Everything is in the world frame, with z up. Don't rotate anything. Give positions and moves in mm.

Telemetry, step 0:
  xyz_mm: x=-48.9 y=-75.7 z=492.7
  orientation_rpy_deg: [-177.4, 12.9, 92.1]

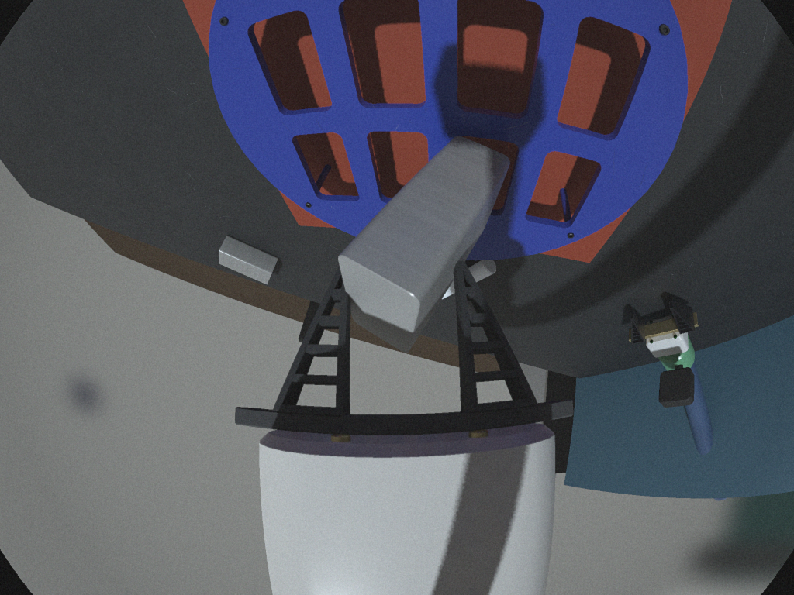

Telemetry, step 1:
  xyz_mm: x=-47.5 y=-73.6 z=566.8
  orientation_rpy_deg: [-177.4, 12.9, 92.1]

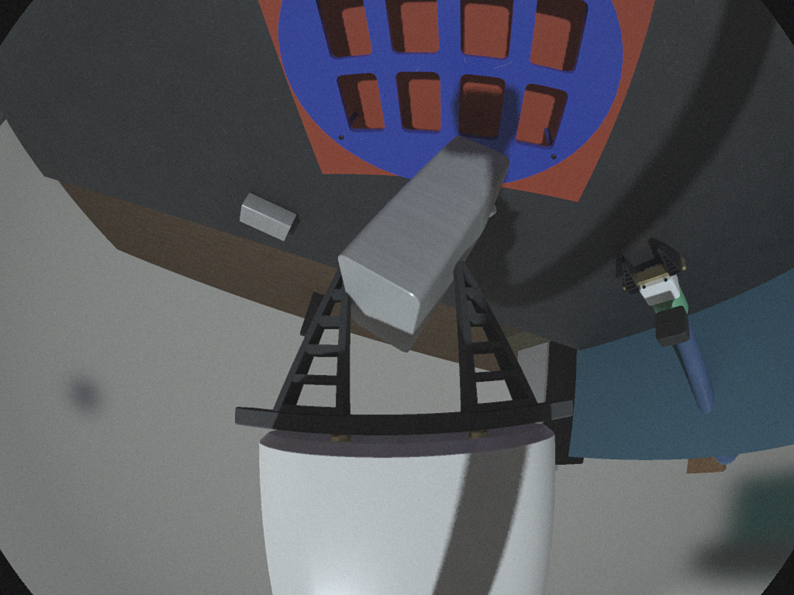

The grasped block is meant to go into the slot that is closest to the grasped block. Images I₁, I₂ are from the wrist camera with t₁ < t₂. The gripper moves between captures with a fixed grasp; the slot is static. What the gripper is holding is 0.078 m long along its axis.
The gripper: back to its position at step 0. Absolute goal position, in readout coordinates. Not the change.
x=-48.9 y=-75.7 z=492.7

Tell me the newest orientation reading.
[-177.4, 12.9, 92.1]

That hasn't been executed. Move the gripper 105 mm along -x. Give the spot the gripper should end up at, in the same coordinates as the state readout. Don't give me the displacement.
x=-152.5 y=-73.6 z=566.8
